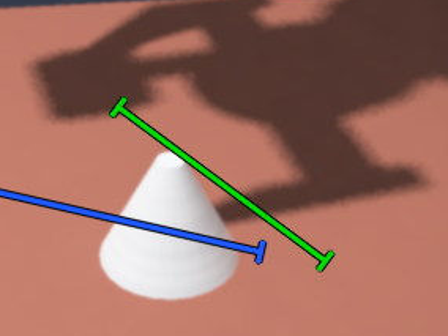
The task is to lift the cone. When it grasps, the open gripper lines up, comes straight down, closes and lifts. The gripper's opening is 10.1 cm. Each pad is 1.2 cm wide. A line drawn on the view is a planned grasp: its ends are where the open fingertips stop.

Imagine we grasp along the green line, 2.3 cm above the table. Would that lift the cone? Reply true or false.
false
